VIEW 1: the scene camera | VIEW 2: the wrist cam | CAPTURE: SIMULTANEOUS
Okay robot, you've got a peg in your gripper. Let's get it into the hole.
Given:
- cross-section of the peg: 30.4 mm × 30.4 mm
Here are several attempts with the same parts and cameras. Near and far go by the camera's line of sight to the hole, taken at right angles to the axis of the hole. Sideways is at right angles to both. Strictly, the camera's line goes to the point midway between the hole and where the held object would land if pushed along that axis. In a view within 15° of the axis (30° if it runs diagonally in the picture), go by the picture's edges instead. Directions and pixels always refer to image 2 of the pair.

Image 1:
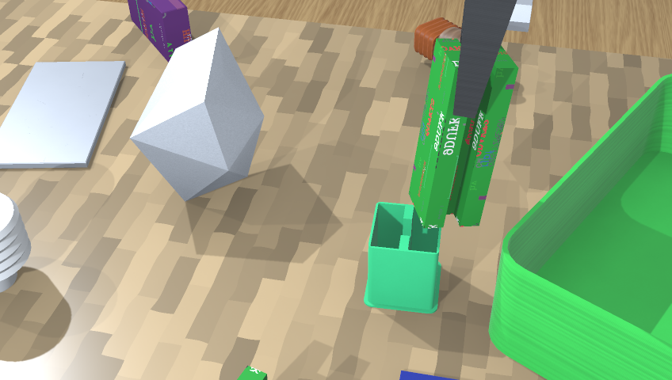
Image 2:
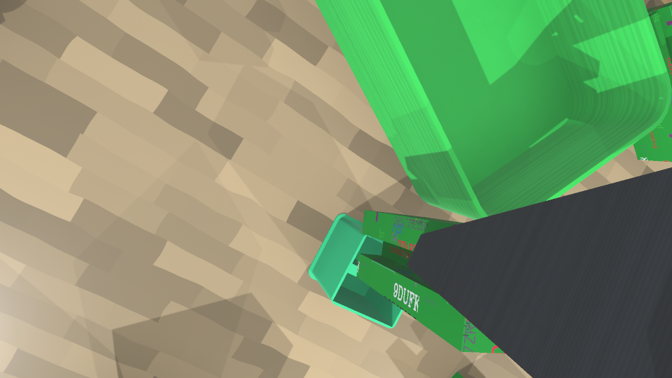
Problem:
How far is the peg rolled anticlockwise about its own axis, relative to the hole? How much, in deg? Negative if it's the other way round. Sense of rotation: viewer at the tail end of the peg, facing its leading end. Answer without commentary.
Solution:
19.9
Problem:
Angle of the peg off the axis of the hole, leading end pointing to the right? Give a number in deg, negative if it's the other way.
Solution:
1.9
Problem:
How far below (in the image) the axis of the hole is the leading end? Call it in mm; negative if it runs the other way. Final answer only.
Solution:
-19.8
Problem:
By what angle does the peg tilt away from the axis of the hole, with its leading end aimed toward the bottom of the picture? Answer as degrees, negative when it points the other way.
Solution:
7.0
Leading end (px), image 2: (391, 246)
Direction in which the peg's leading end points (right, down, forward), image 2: [-0.23, 0.00, 0.97]
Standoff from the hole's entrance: 8.6 mm

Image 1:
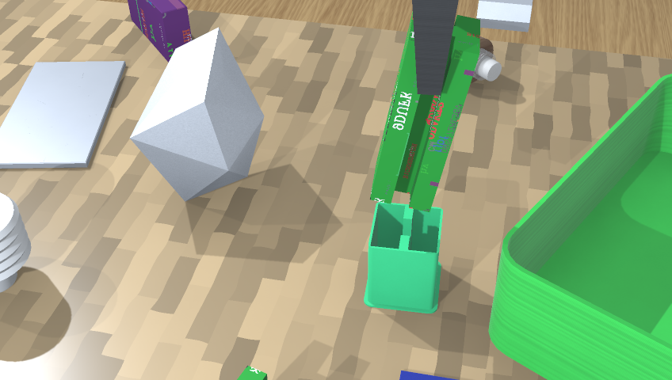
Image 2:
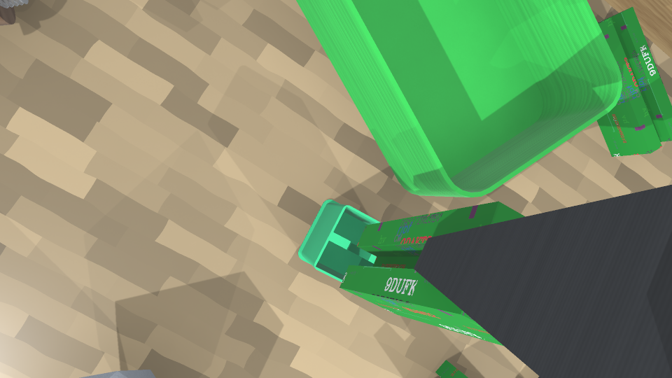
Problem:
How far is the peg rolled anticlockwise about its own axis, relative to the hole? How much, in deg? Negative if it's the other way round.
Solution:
1.1
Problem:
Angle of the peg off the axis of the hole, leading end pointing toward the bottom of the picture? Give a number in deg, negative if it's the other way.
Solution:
9.6
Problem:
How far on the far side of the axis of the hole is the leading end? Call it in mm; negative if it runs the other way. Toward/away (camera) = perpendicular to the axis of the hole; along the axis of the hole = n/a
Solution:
3.2
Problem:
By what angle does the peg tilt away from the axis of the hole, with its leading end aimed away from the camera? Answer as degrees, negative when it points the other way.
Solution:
-0.1
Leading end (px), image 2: (381, 269)
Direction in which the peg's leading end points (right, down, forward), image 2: [-0.30, 0.15, 0.94]
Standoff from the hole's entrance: 30.7 mm

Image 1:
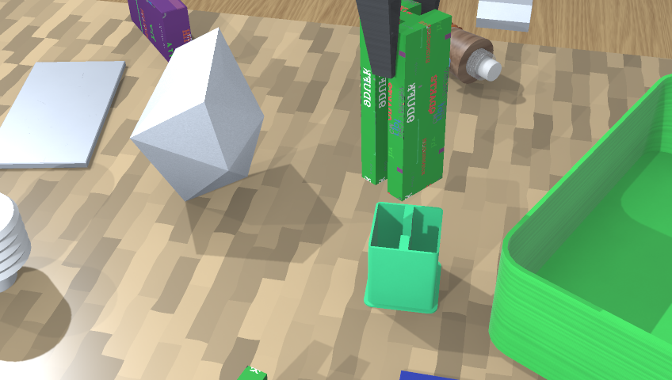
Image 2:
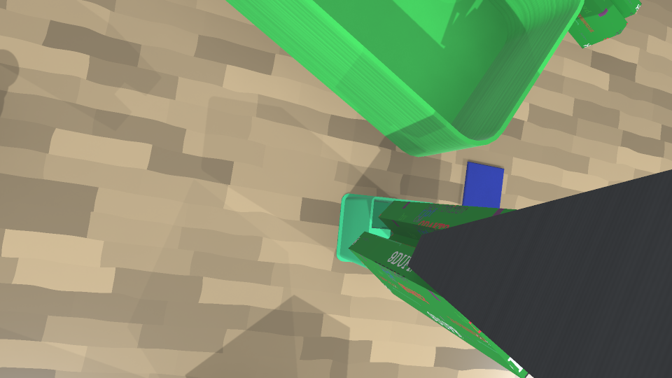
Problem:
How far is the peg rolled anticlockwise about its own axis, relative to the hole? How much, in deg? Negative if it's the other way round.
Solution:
-39.3
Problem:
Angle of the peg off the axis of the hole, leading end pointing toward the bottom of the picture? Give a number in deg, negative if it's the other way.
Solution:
-2.0
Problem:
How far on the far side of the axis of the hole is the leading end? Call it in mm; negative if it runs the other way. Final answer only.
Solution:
-13.9
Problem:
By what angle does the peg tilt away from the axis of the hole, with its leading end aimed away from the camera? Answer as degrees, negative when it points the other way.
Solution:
3.7
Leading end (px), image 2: (393, 247)
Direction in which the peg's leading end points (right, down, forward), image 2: [-0.23, 0.00, 0.97]
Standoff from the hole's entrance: 22.1 mm
